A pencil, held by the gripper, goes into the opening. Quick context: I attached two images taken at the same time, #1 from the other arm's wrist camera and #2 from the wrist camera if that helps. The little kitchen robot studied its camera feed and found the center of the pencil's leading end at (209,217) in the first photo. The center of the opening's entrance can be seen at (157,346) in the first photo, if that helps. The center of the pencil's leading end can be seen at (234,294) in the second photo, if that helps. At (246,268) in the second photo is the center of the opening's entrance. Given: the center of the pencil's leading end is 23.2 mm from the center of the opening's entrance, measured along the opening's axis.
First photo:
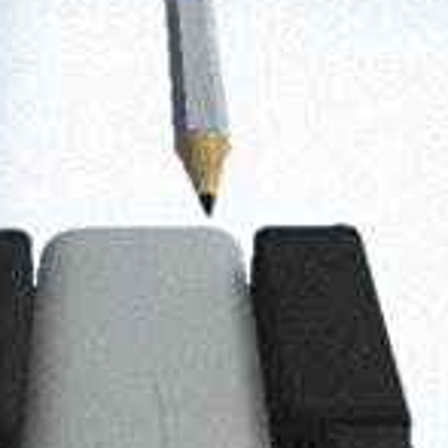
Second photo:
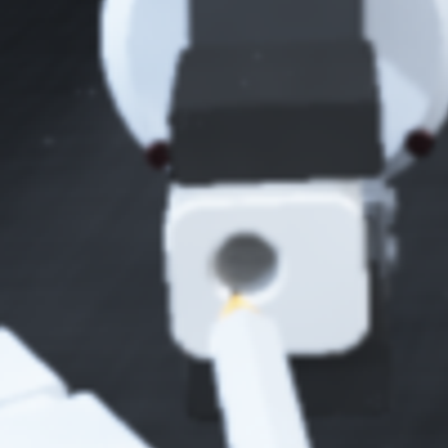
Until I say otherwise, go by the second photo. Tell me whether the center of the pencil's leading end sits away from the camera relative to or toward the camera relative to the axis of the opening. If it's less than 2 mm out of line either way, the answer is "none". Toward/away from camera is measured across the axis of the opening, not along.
Toward
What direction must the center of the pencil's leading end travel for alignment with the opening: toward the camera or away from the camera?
Away
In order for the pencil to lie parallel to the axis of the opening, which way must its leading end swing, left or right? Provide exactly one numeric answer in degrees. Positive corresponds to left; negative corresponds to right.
-6.2
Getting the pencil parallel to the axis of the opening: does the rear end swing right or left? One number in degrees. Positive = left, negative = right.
6.2
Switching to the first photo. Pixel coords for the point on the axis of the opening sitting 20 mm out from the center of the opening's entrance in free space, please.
(153,230)
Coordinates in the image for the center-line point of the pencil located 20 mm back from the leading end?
(199,113)
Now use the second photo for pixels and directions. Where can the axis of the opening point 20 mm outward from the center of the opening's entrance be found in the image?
(242,337)
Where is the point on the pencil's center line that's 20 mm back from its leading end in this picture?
(251,373)
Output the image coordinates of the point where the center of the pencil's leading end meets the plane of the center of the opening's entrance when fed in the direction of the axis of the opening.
(239,216)
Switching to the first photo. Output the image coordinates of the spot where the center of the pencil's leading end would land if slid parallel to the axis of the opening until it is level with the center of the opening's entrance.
(222,349)
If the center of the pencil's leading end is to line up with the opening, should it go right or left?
Left
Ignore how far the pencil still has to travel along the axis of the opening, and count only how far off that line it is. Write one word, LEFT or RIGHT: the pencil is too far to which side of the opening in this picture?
RIGHT
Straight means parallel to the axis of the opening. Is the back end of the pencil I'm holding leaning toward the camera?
Yes.
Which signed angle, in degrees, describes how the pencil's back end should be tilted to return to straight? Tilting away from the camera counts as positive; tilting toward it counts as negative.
+6.2°
